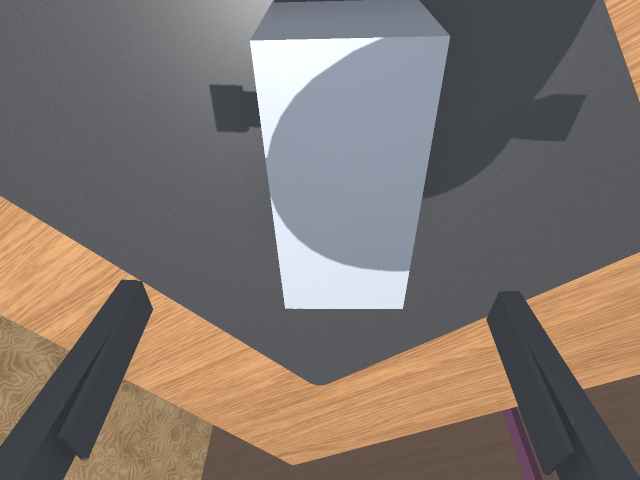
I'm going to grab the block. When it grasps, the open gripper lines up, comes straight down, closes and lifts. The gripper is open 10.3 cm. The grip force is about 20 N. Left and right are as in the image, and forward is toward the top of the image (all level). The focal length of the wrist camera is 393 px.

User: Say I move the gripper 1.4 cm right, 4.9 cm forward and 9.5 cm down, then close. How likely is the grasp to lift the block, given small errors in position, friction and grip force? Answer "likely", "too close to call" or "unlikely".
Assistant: likely
